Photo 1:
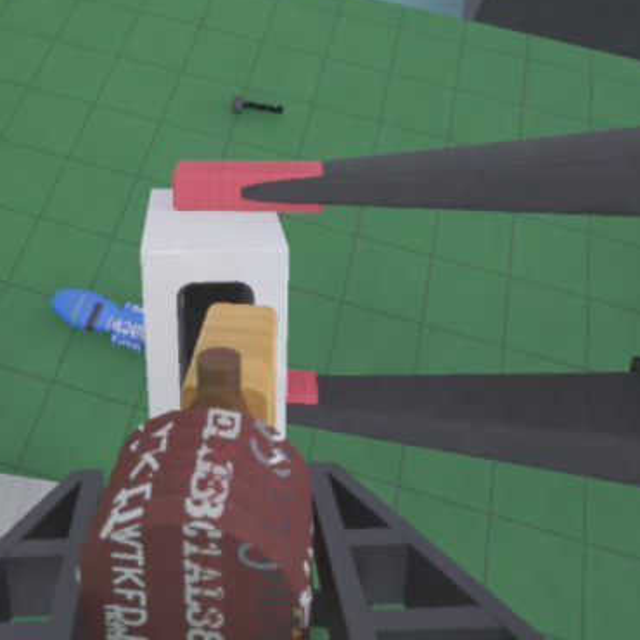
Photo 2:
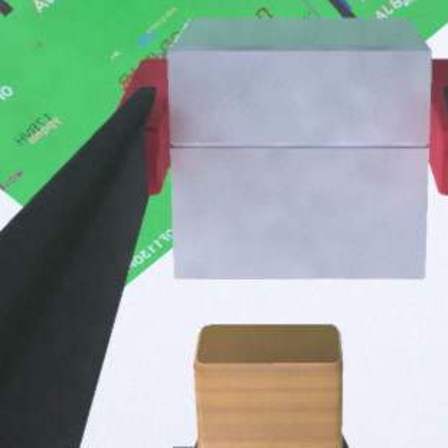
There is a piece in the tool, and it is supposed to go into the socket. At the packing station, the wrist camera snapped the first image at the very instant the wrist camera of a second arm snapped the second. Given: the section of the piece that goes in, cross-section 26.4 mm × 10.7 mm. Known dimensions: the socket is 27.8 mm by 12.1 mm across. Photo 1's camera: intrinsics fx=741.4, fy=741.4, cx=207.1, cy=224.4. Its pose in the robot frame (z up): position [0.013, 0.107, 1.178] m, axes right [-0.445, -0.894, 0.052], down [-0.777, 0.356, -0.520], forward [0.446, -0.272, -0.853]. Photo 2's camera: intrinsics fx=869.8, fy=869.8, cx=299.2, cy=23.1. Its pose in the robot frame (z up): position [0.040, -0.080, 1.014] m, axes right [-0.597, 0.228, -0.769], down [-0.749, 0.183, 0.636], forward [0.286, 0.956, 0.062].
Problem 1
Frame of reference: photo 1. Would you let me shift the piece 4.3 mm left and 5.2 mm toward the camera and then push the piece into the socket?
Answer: Not yet. That move goes the wrong way. Tilt the piece's tail end 10° right, pivoting on its leading end. Shift the piece 4.3 mm left and 5.2 mm away from the camera. Then push it straight in.
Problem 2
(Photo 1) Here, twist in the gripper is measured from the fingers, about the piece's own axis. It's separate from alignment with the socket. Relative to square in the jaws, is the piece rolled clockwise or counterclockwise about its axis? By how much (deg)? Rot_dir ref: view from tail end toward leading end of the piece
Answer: 0°
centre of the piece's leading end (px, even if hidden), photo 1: (243, 375)
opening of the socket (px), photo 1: (216, 355)
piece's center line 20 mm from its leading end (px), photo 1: (228, 452)
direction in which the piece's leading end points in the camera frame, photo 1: [0.15, -0.33, 0.93]
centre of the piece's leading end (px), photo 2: (268, 343)
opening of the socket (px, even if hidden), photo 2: (299, 246)
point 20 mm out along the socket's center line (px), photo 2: (299, 348)
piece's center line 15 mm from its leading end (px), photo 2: (270, 409)
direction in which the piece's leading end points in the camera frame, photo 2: [-0.01, -0.94, -0.34]
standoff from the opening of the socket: 16.7 mm
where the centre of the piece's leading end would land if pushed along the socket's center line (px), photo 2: (268, 256)
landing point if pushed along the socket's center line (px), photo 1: (237, 327)
